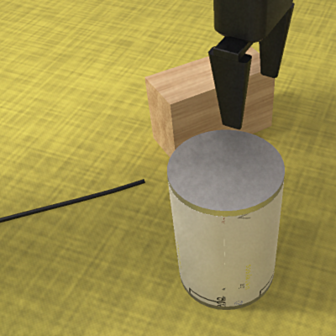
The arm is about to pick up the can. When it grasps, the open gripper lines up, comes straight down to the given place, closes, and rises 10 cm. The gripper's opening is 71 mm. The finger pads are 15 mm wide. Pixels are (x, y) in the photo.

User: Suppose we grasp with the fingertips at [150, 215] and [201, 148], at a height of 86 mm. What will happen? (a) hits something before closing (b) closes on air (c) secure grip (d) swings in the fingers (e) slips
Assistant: e
